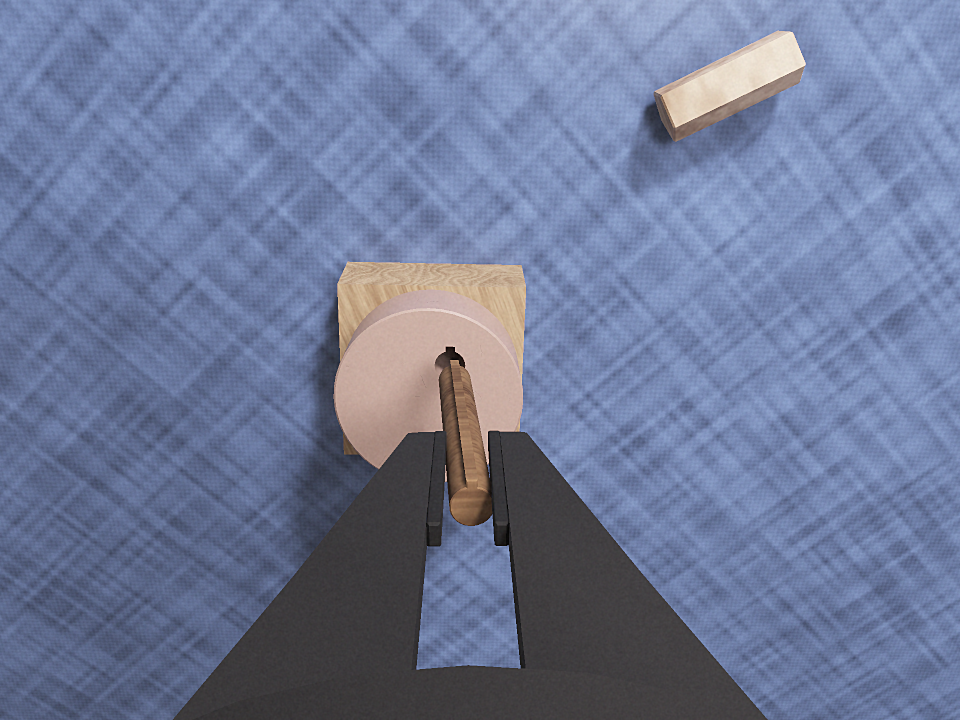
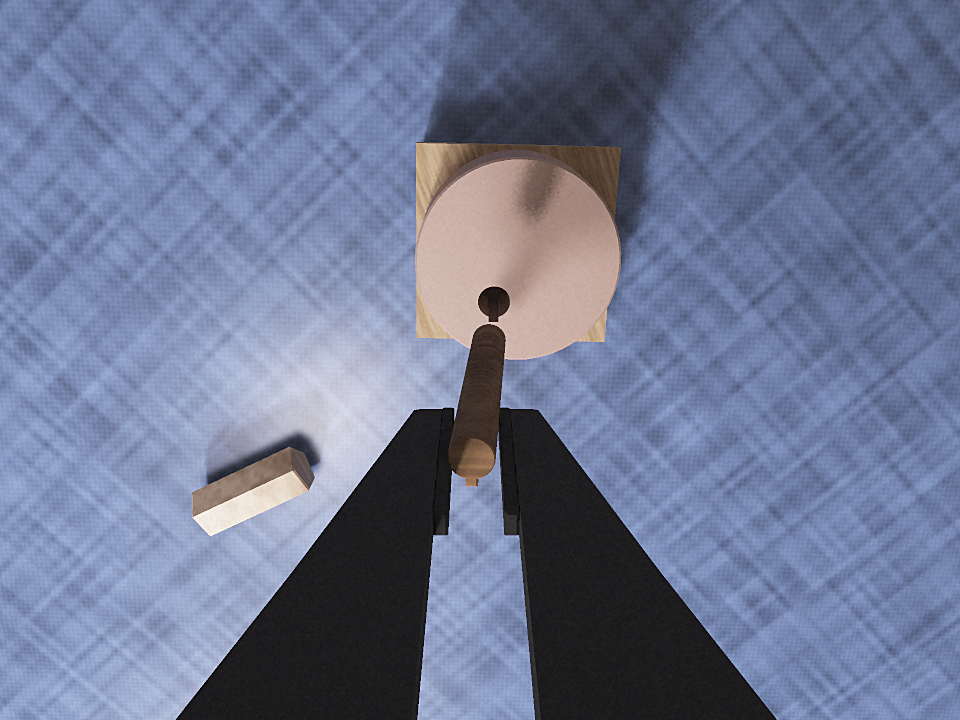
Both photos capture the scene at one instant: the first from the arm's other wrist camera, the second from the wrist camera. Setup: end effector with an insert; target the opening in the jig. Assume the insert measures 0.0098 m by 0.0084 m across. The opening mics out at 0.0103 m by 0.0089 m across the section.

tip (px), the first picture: x=454, y=379
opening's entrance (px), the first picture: x=449, y=365
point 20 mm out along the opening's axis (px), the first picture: x=448, y=391
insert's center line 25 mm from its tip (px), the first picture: x=459, y=418
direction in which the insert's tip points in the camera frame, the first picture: [-0.08, -0.34, 0.94]
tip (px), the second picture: x=489, y=339
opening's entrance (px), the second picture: x=494, y=302
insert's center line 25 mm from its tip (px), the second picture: x=483, y=375
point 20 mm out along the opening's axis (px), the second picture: x=495, y=323
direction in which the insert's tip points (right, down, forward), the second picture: [0.06, -0.34, 0.94]
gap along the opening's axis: 21 mm
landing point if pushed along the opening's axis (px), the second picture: x=487, y=315
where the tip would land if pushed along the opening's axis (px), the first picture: x=455, y=353

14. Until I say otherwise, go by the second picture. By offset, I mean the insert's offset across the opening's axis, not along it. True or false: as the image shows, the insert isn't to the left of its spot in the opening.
False

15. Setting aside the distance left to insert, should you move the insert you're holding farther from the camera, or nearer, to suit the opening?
Nearer

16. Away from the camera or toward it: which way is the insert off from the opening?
away

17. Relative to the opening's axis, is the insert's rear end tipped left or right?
left

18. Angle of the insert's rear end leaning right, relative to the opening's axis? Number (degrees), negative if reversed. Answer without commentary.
-4

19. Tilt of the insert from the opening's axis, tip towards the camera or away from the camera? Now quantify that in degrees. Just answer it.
0°

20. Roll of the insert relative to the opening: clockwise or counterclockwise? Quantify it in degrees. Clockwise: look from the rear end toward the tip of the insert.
1° counterclockwise
